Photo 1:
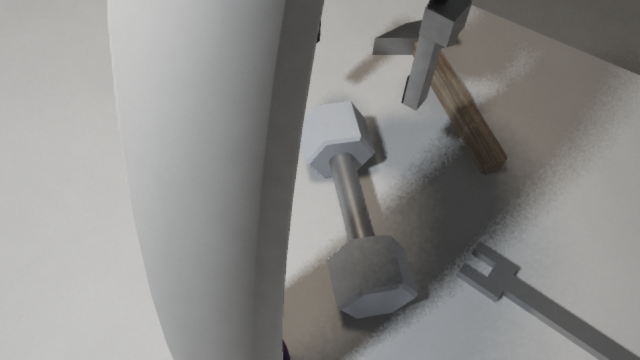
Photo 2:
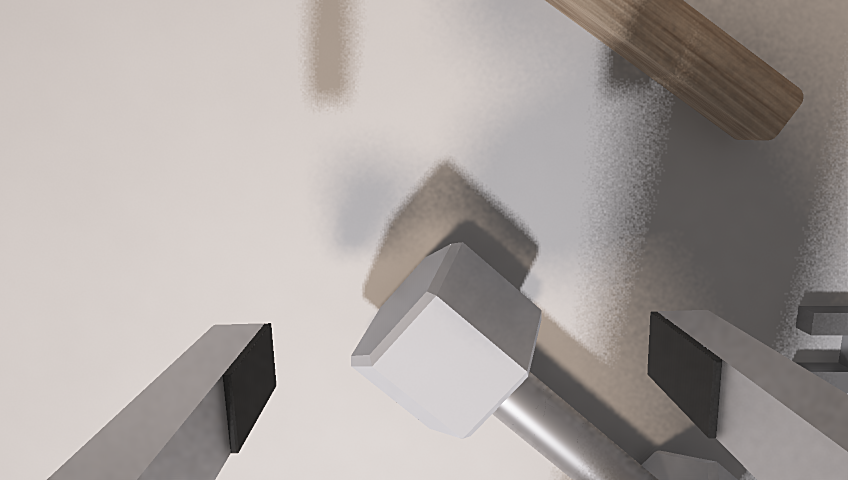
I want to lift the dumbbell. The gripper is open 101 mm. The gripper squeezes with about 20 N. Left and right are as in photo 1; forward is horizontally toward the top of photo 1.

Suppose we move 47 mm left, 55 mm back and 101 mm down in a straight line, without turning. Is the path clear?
No
